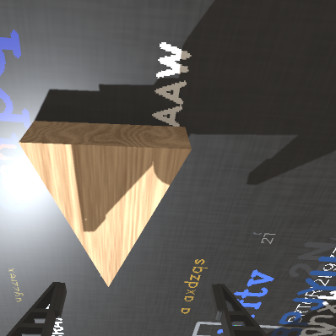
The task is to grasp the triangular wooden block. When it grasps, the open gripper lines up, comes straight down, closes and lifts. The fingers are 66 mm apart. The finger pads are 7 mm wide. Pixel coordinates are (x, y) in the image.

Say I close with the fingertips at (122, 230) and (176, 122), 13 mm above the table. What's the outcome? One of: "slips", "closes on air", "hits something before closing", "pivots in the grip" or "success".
hits something before closing
